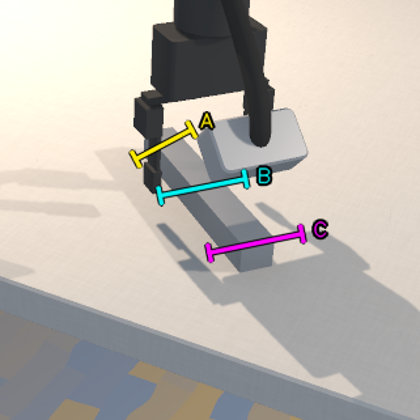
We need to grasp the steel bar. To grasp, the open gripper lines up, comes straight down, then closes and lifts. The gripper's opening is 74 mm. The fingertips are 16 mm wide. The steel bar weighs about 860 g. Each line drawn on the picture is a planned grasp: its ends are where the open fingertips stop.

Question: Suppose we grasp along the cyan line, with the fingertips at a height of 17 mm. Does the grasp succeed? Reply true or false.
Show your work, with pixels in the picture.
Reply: Open fingertips: (160, 195) and (245, 178)
Way in: clear.
The fingers overlap it by 6 mm from their tips.
Width at the pads: 25 mm
Once gripped, the pads press on it head-on.
Weight: about 860 g
Center of mass: (202, 193), 1 mm horizontally from the middle of where it's gripped
The pads can hold that.
Answer: true
